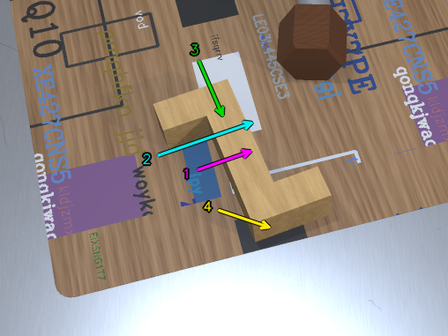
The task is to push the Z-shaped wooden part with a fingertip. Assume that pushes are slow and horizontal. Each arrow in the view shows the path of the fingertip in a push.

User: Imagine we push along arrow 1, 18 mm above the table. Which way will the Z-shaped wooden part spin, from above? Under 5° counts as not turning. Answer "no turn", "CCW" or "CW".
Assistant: no turn
